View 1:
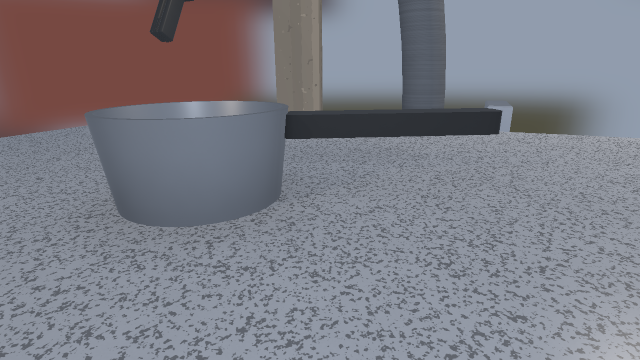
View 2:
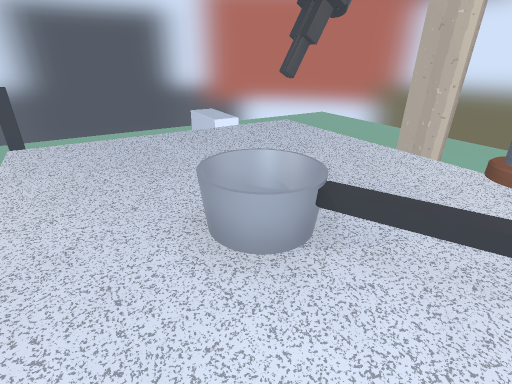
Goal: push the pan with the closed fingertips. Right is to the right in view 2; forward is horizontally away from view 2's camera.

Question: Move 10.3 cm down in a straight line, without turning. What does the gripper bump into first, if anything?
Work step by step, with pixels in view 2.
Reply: Path of the gripper's tip: (286, 74) to (282, 140)
Height above the table: 11.6 cm to 1.3 cm
Nothing is in the way.
Answer: Nothing
